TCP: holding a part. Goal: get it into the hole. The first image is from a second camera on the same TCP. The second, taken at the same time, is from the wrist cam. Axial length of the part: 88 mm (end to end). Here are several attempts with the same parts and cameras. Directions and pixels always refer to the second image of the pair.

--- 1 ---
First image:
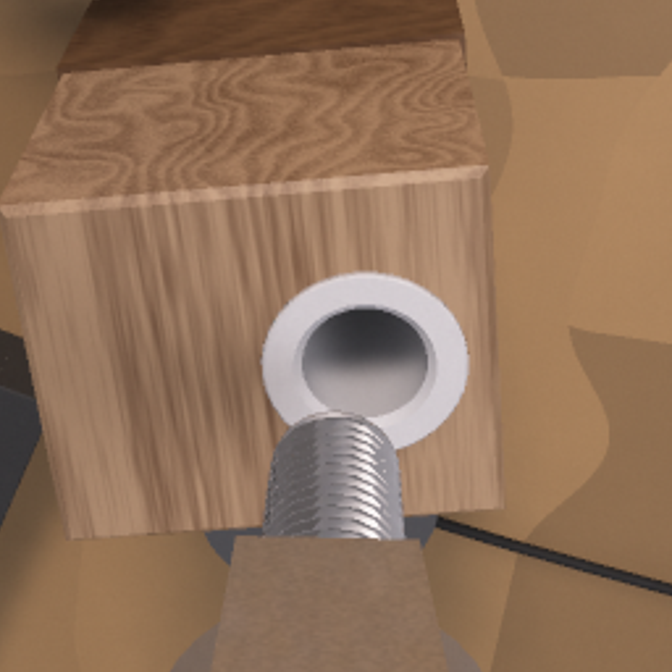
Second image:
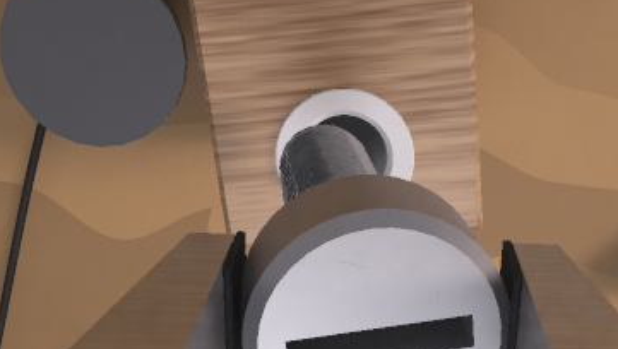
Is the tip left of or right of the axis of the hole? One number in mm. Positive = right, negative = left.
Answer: -4

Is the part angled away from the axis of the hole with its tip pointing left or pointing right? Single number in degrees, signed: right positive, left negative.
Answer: -8

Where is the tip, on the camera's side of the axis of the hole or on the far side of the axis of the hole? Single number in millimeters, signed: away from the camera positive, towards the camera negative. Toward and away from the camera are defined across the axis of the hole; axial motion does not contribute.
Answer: -4
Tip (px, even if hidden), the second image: (323, 167)

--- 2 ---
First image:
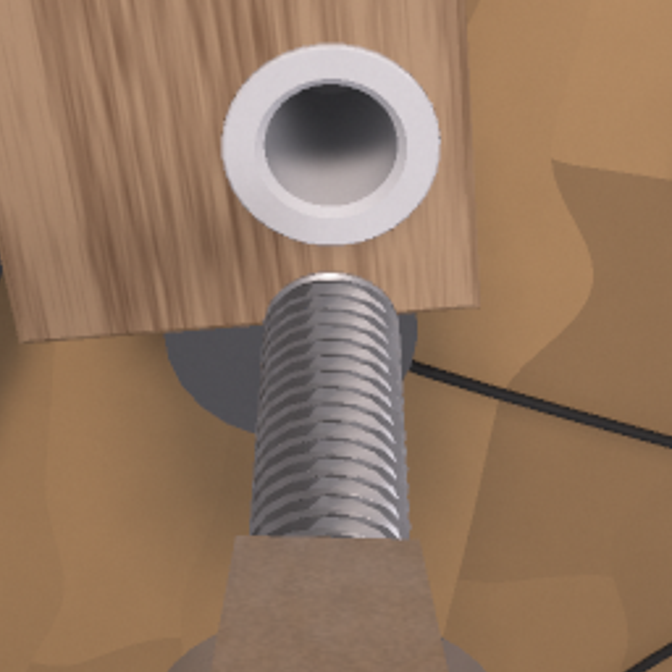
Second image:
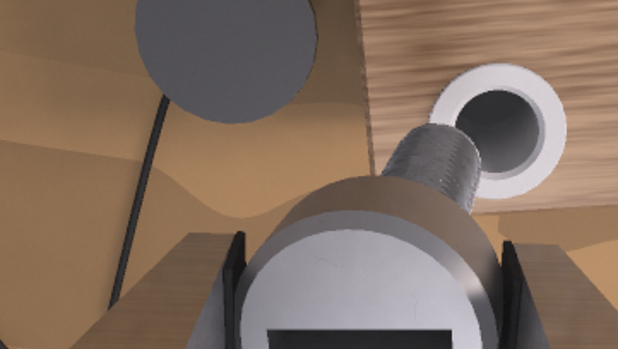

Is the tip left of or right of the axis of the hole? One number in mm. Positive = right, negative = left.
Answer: -14

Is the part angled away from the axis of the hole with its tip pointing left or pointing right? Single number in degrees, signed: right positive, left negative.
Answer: 7

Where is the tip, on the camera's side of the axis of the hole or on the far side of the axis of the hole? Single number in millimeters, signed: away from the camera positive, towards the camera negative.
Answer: -2
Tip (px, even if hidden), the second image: (437, 166)
